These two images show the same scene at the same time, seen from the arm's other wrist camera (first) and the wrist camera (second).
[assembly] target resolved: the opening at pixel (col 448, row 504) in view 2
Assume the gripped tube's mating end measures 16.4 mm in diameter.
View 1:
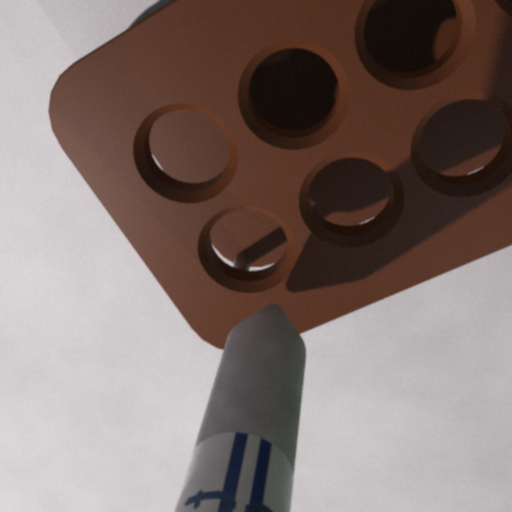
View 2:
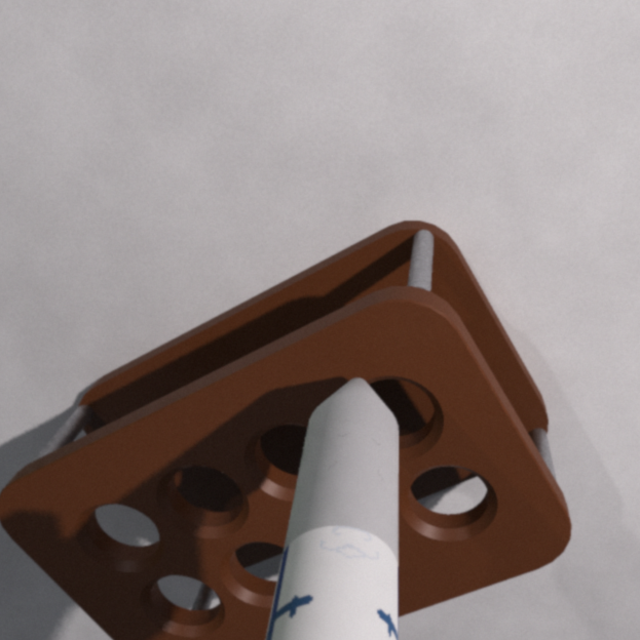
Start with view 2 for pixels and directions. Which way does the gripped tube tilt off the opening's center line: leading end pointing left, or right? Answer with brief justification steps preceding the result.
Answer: Leading end at (357, 386)
50 mm back along its center line: (337, 590)
If it were straight, that would be at (313, 584)
The difference has a component of 23.8 px right
At about 7.35 px/mm, that's 23.8 / 7.35 = 3.2 mm
Its back end leans asin(3.2 / 50) = 4° that way, so its leading end points left
So: Left

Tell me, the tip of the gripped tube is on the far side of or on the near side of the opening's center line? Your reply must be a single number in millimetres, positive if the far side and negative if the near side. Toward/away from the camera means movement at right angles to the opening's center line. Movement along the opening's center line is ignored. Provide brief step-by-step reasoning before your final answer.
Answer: View 2: leading end at (357, 386), opening at (448, 504)
View 1: leading end at (273, 311), opening at (185, 155)
Let g be the gap along the axis, d the offset away from view 2's camera, and s the offset to the right in view 2
s ≈ -21.5 mm
In view 2 it looks -22.2 mm out along the axis: 0.66 g + 0.75 d + 0.07 s = -22.2
In view 1 it looks 22.0 mm out along the axis: 0.38 g - 0.85 d + 0.37 s = 22.0
Solving: g = 5.8 mm, d = -32.7 mm
So: -32.7

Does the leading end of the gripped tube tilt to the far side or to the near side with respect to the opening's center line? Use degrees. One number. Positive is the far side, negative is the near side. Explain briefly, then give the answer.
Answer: If it were straight, the gripped tube would be seen about 33° from end-on
It's seen about 34° from end-on
Its back end leans 34 - 33 = 1° to the far side, so its leading end points to the near side
So: -1

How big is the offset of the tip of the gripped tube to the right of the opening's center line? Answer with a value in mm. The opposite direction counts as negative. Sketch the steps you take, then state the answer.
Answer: Leading end at (357, 386), opening at (448, 504)
Gap along the axis ≈ 5.8 mm
Pushed straight in, it lands at (361, 371)
Its miss has a component of 99.0 px left
Scale that way ≈ 4.61 px/mm
Offset = 99.0 / 4.61 = 21.5 mm
So: -21.5
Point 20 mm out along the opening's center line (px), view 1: (166, 192)
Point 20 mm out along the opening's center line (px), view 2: (448, 572)
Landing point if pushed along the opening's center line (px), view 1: (274, 297)
